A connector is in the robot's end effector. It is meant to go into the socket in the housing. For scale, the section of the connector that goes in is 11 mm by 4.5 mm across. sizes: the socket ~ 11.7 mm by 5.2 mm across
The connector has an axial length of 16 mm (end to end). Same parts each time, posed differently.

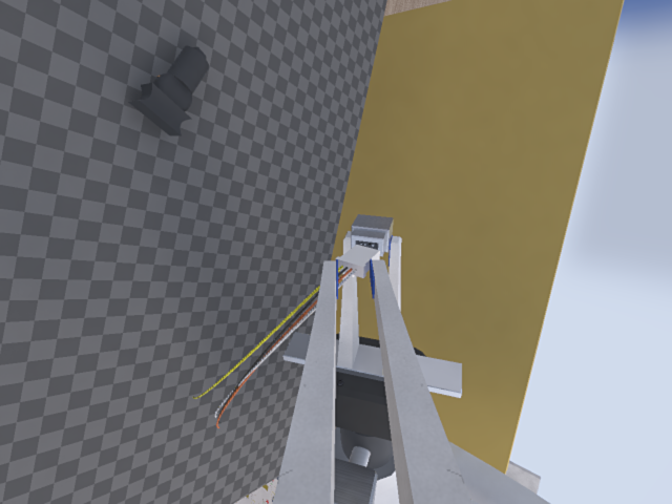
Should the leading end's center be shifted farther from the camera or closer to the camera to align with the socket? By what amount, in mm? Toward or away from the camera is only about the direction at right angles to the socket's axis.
farther, 11.9 mm

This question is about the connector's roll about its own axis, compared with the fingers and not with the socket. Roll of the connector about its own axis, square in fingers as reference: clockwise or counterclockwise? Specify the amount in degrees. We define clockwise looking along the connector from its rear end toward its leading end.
clockwise, 1°

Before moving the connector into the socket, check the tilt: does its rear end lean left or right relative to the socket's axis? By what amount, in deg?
left, 16°

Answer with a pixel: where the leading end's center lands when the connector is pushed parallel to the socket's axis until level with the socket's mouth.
[378, 227]

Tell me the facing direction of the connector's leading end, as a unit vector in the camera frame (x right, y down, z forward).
[0.53, -0.40, 0.74]

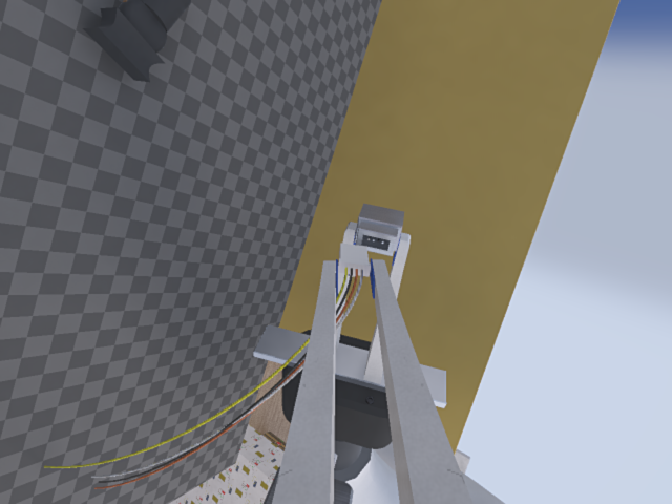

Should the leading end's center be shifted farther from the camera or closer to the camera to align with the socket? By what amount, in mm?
closer, 4.0 mm

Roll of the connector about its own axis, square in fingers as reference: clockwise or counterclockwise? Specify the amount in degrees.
clockwise, 10°

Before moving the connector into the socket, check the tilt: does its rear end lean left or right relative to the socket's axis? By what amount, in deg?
right, 12°

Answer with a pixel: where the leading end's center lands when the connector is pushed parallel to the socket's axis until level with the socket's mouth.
[354, 244]

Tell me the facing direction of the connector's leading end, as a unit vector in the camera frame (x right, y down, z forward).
[0.01, -0.50, 0.86]

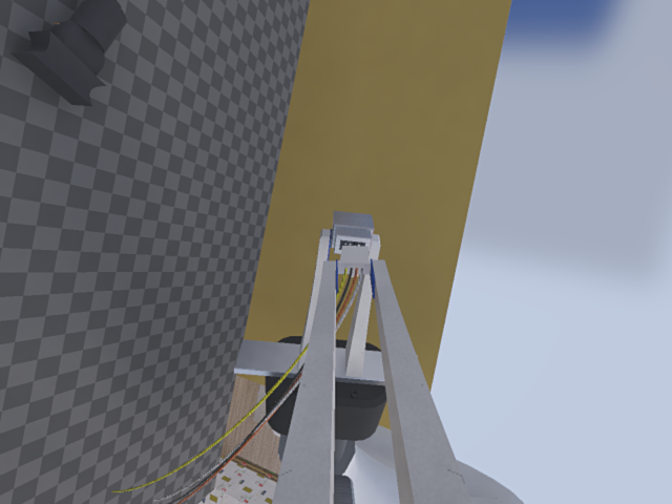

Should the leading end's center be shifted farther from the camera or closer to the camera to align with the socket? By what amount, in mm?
farther, 4.4 mm

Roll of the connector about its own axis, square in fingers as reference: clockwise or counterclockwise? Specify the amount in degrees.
0°

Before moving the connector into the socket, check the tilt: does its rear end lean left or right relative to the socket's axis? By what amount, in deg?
left, 4°

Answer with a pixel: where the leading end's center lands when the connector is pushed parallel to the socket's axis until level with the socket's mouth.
[354, 237]

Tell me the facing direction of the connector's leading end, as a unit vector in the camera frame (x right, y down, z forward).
[0.08, -0.45, 0.89]
